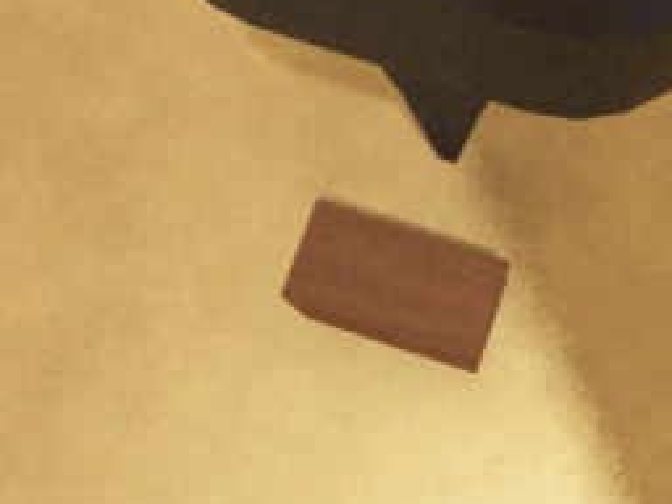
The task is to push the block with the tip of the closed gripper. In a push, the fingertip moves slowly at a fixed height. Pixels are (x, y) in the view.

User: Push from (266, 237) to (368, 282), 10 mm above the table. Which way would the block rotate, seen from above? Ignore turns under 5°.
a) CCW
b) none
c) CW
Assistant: b
